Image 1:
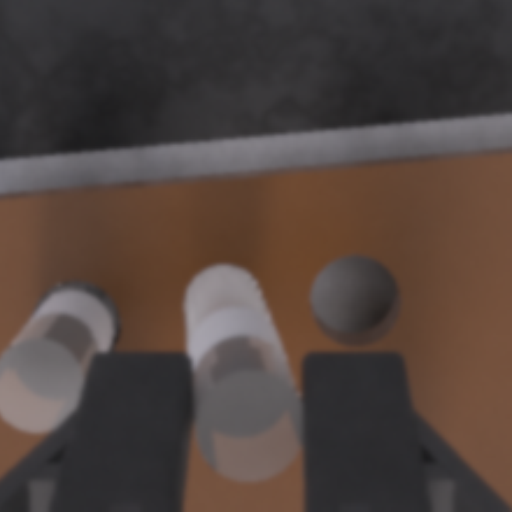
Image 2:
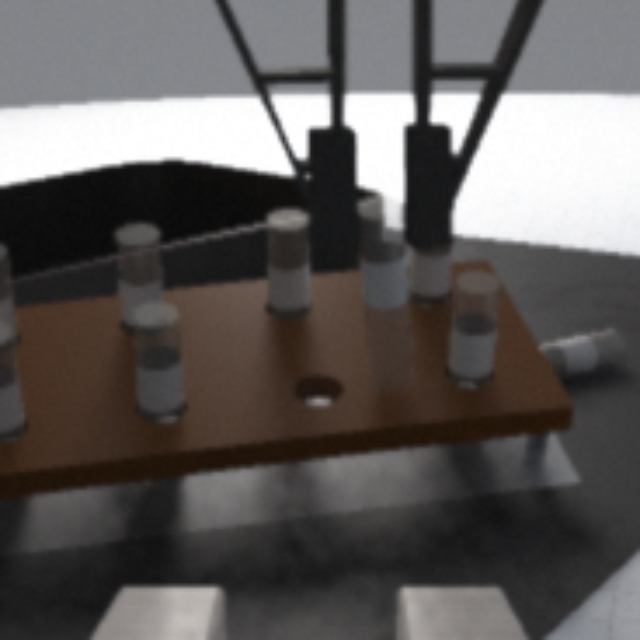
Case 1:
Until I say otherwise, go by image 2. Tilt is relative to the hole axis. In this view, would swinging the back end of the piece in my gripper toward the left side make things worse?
Yes
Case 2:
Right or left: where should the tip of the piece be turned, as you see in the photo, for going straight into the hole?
left
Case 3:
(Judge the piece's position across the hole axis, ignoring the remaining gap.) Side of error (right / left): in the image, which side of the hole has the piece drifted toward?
Right
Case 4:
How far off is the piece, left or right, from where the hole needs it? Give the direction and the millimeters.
16.1 mm right
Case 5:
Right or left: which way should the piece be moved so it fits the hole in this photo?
left
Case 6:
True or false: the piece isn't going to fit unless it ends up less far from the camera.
True
